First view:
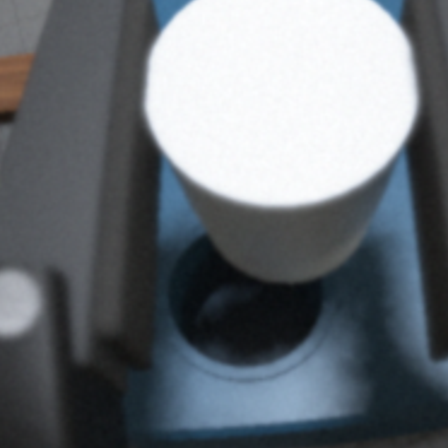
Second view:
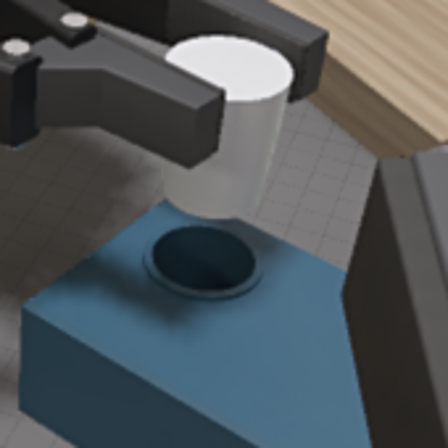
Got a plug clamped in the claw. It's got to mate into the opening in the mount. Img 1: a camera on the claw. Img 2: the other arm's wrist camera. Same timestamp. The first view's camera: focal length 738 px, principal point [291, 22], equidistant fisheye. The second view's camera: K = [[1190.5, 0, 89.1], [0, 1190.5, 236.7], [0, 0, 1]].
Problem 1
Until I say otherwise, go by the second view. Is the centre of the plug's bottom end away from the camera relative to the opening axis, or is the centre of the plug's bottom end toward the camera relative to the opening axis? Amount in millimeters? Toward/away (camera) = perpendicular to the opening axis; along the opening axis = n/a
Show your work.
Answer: The second view: leading end at [211, 189], opening at [203, 257]
The first view: leading end at [287, 204], opening at [245, 292]
Let g be the gap along the axis, d the offset away from the second view's camera, and s the offset to the right in the second view
s ≈ -0.4 mm
In the second view it looks 13.7 mm out along the axis: 0.78 g + 0.62 d = 13.7
In the first view it looks 7.1 mm across the axis (right is positive): -0.93 d - 0.37 s = 7.1
Solving: g = 23.5 mm, d = -7.5 mm
So: Toward, 7.5 mm

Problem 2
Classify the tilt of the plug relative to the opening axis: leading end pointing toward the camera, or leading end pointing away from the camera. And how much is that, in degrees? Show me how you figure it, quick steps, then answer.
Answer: If it were straight, the plug would be seen about 55° from end-on
It's seen about 56° from end-on
Its top leans 56 - 55 = 1° away from the camera, so its leading end points toward the camera
So: Toward, 1 deg
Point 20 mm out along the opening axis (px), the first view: [234, 244]
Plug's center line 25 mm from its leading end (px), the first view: [281, 95]
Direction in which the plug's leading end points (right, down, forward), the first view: [0.01, 0.60, 0.80]
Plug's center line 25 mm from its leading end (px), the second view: [226, 81]
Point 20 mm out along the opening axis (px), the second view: [214, 182]
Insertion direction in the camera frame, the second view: [-0.06, 0.79, 0.62]
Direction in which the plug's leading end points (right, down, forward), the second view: [-0.05, 0.79, 0.61]
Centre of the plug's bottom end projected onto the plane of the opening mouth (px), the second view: [198, 278]
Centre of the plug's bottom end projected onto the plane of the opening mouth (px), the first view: [289, 267]
